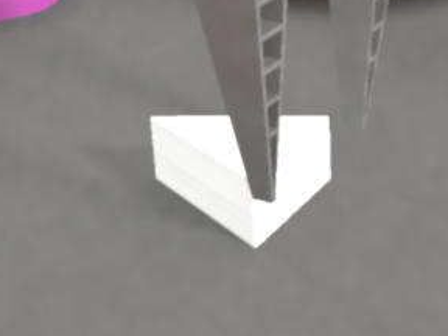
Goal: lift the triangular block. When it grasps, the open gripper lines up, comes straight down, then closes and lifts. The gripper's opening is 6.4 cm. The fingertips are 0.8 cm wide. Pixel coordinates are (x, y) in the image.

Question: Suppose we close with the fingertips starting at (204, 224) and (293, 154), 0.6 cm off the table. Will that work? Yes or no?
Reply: Yes
